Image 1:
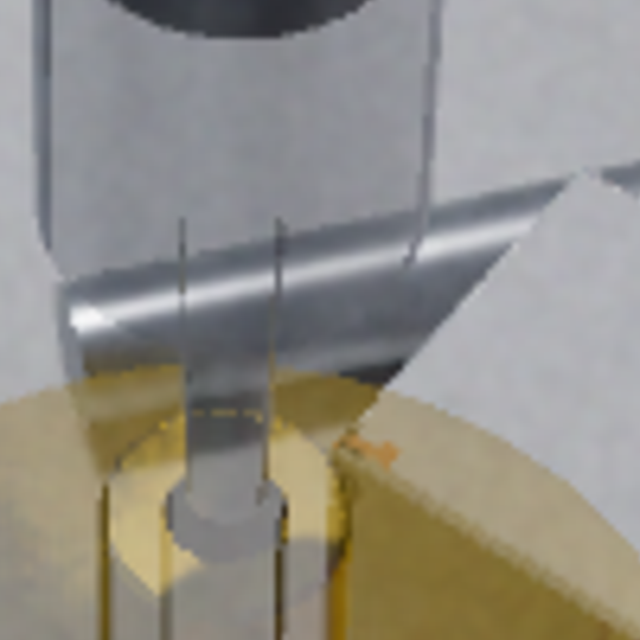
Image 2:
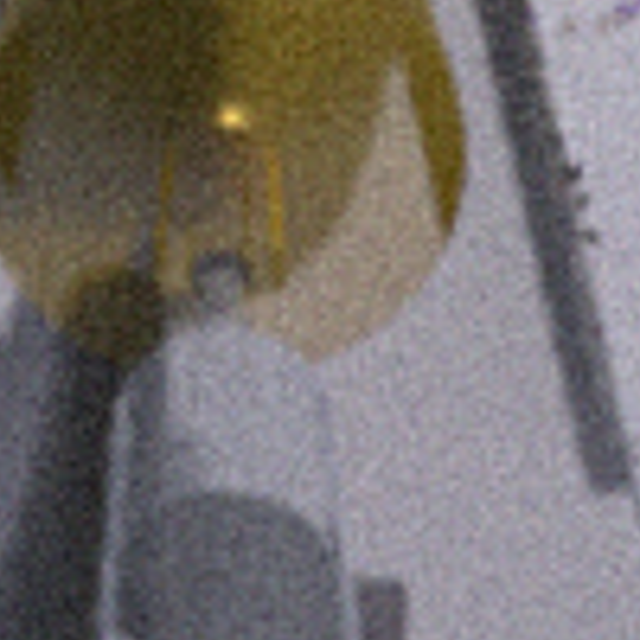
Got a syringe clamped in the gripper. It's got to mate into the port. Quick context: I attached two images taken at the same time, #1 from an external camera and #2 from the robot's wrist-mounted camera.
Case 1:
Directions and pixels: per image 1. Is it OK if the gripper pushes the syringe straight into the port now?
Yes. It's lined up and straight, so push it straight in.
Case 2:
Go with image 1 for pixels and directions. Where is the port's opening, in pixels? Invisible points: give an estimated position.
[225, 511]
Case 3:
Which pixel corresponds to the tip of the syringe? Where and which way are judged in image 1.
[226, 490]
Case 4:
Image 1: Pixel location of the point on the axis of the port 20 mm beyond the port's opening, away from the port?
[231, 263]
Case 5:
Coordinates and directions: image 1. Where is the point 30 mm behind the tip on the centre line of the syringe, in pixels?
[234, 104]
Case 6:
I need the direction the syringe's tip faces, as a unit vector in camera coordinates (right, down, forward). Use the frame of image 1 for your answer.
[-0.02, 0.64, 0.77]
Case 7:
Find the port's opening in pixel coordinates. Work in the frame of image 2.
[221, 276]
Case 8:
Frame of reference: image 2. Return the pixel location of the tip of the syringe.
[221, 285]
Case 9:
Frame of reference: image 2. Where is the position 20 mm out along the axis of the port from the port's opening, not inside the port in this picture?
[223, 390]
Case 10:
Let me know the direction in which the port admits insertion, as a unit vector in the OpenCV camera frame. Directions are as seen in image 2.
[-0.02, -0.31, 0.95]
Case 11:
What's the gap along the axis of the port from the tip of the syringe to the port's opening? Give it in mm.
1.8 mm
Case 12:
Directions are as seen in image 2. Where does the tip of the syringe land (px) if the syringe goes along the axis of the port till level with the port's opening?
[221, 276]
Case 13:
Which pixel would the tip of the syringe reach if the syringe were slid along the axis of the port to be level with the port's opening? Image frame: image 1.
[225, 511]
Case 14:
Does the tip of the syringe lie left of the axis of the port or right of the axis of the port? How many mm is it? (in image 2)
0.0 mm
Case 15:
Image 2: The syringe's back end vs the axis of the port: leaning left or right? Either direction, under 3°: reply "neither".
neither
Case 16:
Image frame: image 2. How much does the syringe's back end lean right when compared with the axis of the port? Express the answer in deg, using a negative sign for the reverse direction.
0
